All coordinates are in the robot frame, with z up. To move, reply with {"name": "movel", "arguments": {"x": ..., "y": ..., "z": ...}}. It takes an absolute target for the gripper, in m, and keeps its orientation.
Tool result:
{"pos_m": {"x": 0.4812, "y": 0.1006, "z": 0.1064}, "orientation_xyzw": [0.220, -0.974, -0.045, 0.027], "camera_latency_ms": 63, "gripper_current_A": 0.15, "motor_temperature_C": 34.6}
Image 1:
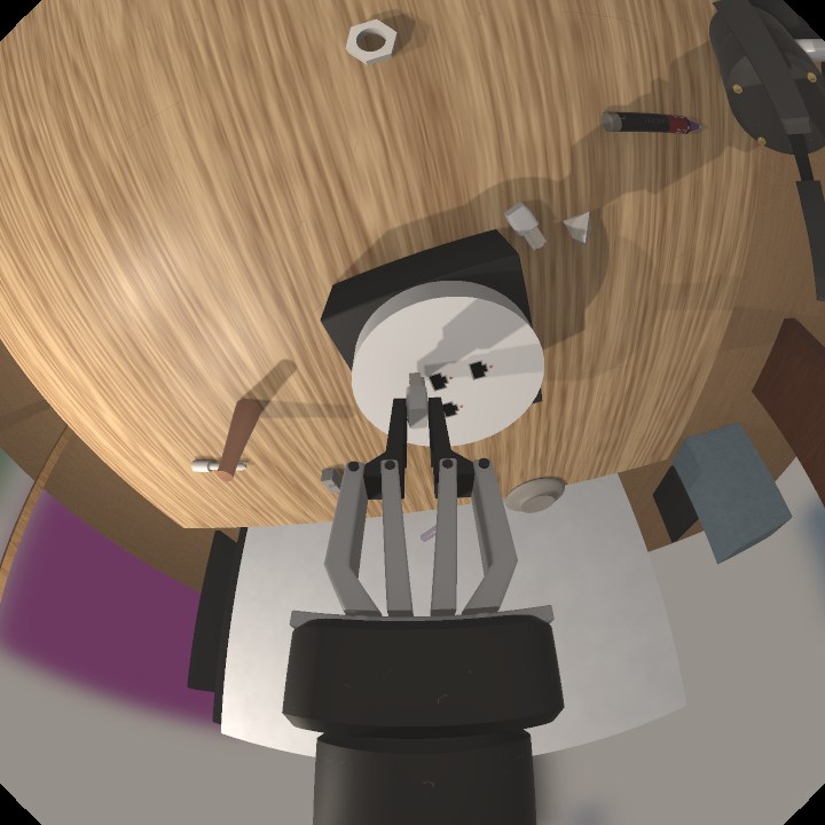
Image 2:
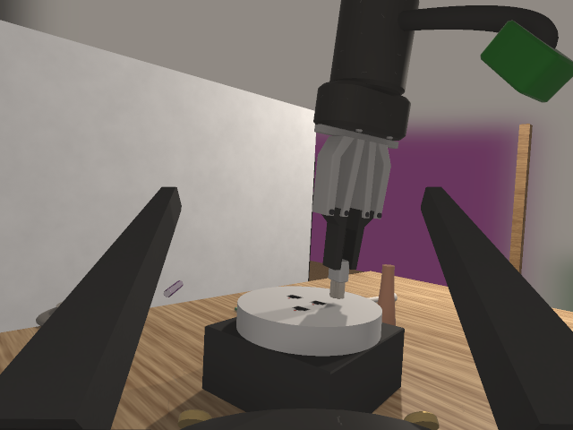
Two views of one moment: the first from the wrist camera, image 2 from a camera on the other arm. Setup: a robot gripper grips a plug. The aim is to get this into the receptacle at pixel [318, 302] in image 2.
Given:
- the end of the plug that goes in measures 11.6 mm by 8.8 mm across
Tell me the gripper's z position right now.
0.1064 m
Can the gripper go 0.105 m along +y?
{"name": "movel", "arguments": {"x": 0.4812, "y": 0.2056, "z": 0.1064}}
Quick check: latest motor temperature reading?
34.6 C
